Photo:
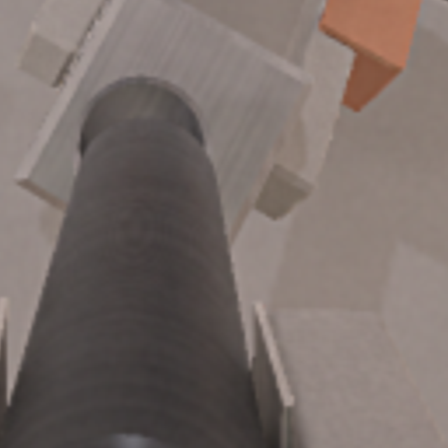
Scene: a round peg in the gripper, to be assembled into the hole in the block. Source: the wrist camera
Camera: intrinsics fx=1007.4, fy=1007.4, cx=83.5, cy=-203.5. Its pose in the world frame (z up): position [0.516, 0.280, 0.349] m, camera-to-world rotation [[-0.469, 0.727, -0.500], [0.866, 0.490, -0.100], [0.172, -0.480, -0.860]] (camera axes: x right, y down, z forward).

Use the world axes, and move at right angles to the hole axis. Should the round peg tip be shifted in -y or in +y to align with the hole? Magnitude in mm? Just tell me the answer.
1.0 mm -y

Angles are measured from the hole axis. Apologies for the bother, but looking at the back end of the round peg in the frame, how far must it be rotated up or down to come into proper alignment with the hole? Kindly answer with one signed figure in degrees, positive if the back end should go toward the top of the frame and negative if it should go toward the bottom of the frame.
+6°

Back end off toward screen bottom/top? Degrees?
Toward screen bottom, 6°

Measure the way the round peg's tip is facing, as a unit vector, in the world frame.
[-0.47, 0.01, -0.88]

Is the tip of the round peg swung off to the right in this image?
Yes.

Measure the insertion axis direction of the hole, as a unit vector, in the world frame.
[-0.36, 0.02, -0.93]

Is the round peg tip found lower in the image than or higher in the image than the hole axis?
Lower

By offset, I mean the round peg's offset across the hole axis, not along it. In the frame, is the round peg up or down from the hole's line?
It's down from the line in the frame.

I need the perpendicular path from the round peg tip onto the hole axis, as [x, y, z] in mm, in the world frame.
[-1.9, -1.0, 0.7]

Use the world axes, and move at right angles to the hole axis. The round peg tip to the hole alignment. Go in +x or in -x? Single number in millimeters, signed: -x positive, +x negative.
1.9

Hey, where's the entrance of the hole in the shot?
[142, 148]

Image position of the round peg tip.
[146, 186]

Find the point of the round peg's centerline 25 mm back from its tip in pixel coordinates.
[143, 236]

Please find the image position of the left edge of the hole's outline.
[79, 148]

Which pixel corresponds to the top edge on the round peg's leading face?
[145, 126]

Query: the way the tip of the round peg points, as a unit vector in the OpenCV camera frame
[0.08, 0.08, 0.99]

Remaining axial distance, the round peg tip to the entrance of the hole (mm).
Can't tell exactly from nearly end-on: roughly 23 to 46 mm. A side view would help.

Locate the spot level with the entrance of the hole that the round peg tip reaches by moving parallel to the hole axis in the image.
[141, 160]
